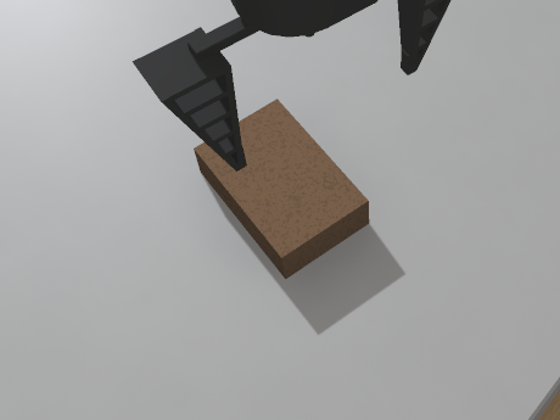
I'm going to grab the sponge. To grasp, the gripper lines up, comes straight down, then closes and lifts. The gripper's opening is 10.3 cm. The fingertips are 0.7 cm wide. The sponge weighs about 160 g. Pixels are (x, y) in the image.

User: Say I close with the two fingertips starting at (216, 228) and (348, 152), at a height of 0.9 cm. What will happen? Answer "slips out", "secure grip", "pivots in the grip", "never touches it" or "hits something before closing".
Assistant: secure grip
